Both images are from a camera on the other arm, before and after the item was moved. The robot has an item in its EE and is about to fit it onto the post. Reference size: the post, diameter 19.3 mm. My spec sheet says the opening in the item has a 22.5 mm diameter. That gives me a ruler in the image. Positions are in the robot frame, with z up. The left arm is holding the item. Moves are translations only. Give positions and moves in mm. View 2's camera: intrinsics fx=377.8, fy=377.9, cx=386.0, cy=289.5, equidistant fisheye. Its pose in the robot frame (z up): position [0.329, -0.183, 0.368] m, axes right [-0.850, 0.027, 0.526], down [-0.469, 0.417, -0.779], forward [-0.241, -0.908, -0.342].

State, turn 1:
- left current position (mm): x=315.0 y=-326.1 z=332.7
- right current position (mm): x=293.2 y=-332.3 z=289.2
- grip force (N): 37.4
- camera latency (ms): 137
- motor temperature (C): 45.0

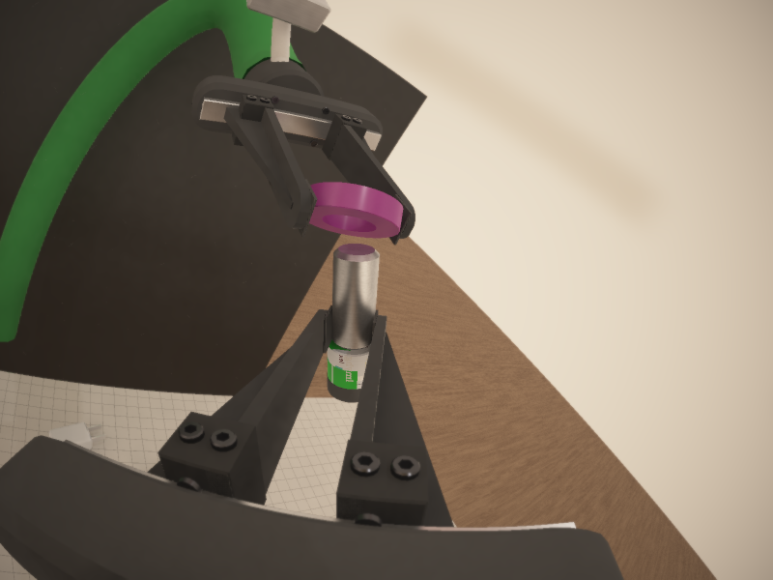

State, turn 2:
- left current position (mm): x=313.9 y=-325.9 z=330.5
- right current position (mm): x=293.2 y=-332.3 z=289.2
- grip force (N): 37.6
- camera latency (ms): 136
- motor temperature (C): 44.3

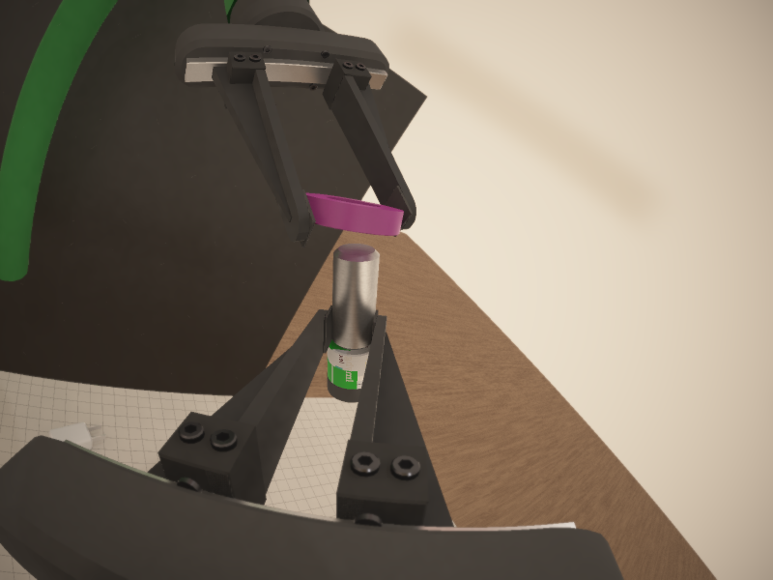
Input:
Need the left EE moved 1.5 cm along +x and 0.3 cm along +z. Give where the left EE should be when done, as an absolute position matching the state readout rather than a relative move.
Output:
x=328.9 y=-325.9 z=333.5
